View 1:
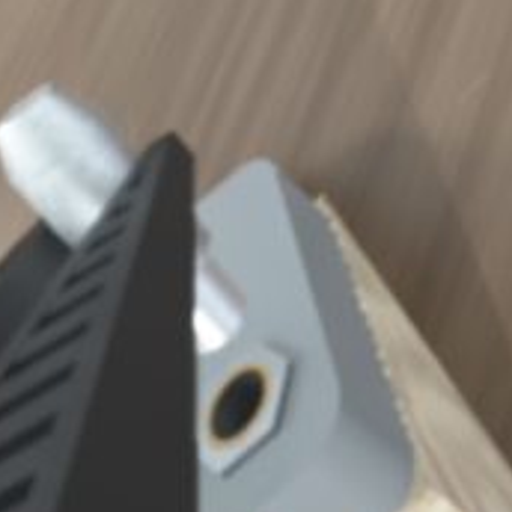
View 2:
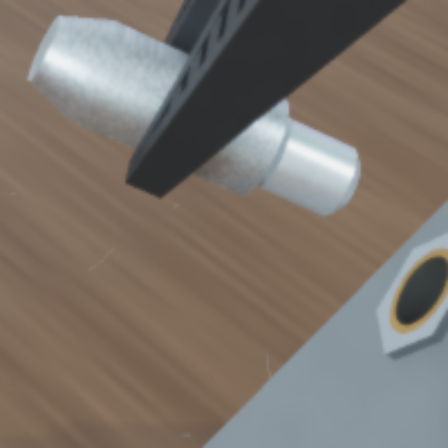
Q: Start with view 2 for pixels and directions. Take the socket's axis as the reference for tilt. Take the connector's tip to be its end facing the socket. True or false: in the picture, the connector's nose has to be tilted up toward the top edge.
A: False
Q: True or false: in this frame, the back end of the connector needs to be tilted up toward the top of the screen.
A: True
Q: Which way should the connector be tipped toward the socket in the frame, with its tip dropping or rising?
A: dropping
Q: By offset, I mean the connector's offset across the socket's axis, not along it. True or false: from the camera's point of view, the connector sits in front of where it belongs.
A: False
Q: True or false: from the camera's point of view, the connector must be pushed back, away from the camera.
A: False
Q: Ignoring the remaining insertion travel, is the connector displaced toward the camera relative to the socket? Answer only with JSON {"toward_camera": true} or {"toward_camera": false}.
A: {"toward_camera": false}
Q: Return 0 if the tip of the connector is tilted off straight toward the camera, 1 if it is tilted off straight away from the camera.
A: 0
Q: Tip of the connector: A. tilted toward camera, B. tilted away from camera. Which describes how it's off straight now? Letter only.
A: A
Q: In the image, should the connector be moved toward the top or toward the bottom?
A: Bottom
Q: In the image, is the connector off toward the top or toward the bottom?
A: Top
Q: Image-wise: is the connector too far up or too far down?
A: Too far up
